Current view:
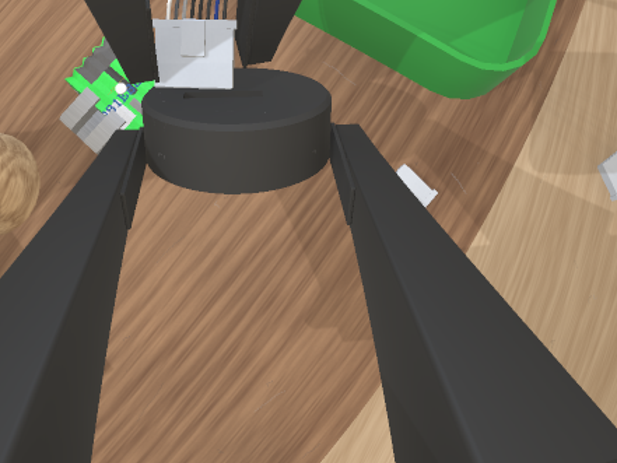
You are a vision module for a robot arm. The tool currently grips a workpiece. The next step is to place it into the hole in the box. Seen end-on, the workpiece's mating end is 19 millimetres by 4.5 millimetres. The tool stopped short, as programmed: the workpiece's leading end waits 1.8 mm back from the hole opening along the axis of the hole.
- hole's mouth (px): (223, 94)
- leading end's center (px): (194, 88)
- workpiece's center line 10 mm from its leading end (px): (195, 47)
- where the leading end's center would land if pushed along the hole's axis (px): (194, 95)
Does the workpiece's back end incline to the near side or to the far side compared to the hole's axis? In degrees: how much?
15° to the far side
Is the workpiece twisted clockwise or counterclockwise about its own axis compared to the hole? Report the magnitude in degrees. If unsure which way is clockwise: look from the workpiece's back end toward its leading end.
5° clockwise
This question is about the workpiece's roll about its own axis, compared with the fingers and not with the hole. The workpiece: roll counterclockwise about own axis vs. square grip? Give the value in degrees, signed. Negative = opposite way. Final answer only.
-14
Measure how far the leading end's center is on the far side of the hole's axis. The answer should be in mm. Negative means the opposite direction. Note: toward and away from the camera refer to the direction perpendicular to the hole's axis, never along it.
0.5
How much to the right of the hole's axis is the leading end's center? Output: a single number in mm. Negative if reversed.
-7.0
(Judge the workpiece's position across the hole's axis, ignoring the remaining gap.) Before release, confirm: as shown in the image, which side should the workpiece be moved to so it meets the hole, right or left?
Right
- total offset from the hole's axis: 7.0 mm
